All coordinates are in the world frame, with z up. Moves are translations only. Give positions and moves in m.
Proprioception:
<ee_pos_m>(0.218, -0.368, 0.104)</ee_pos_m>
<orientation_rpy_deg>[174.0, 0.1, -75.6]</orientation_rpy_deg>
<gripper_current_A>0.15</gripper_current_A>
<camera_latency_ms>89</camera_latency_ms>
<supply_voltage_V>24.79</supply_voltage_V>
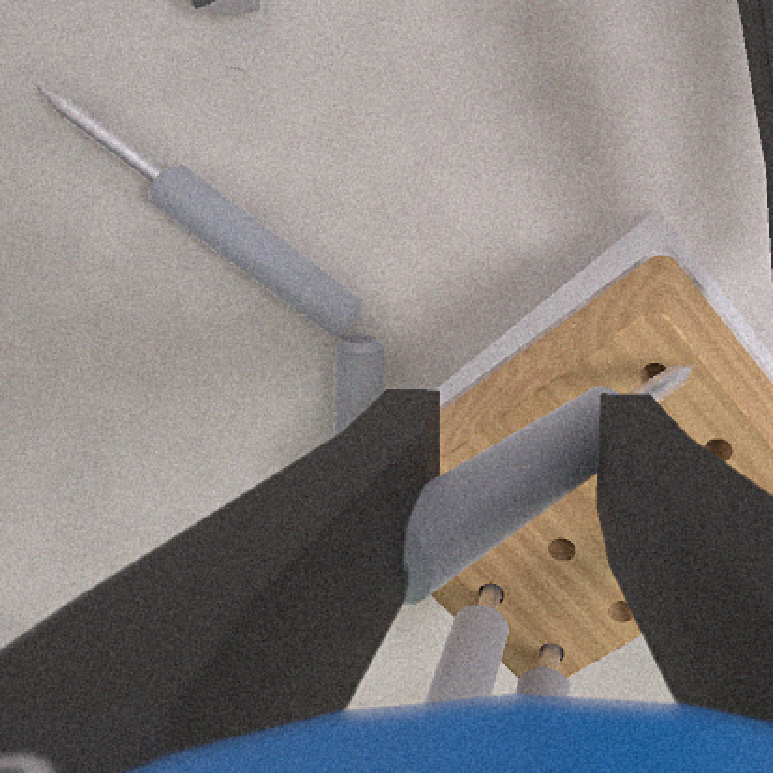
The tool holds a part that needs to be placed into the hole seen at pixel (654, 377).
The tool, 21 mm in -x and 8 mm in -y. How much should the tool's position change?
(-0.021, -0.008, 0.000)
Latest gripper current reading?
0.15 A
